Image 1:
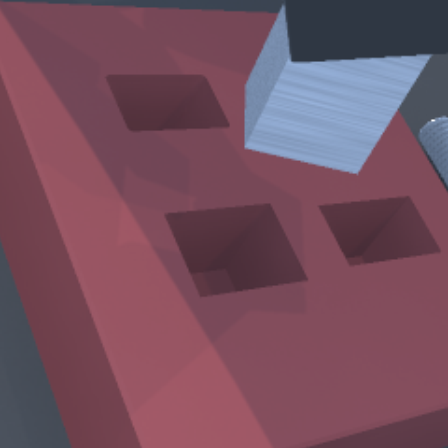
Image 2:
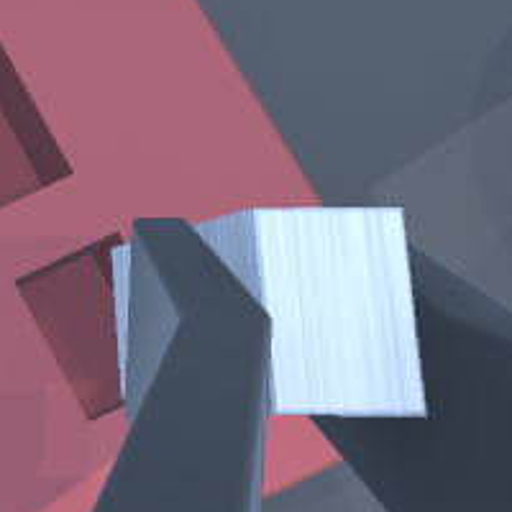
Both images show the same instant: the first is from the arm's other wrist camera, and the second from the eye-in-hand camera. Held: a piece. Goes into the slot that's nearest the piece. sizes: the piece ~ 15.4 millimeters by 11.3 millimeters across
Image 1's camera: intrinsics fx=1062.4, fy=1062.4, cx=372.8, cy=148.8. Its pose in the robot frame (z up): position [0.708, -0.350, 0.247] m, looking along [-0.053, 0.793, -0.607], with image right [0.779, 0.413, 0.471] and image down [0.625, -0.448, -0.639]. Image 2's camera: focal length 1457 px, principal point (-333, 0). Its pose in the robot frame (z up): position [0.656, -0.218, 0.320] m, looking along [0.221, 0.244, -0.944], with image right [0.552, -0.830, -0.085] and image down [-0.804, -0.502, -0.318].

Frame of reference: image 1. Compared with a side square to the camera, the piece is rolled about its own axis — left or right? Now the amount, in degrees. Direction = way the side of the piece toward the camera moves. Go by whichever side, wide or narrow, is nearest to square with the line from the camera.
Right, 21°
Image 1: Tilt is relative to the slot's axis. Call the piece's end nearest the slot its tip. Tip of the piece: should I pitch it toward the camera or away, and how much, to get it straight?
Toward, 4°
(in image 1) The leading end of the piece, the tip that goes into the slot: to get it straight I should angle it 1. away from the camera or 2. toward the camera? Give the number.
2
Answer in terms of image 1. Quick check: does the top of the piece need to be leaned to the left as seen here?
No.
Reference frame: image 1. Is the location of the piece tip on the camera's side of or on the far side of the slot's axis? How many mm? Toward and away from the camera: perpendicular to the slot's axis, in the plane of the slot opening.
Camera's side, 2.3 mm
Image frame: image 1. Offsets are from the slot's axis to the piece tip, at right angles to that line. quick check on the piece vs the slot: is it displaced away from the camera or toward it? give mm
toward the camera, 2.3 mm
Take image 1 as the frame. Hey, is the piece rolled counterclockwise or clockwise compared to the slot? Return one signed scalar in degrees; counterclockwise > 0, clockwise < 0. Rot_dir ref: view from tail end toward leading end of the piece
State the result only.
-25
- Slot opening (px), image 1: (237, 247)
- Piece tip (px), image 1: (300, 130)
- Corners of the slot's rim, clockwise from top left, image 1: (163, 213), (270, 203), (308, 280), (200, 297)
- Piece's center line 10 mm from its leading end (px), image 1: (328, 79)
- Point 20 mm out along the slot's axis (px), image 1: (294, 162)
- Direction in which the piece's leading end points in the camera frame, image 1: [-0.40, 0.63, 0.66]
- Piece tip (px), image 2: (169, 322)
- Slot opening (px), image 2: (104, 324)
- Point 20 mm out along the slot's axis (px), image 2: (139, 305)
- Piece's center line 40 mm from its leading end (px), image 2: (314, 311)
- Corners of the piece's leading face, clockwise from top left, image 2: (110, 248), (217, 248), (230, 397), (120, 397)
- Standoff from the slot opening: 27.1 mm
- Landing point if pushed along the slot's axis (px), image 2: (116, 346)
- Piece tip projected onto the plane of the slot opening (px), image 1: (220, 250)
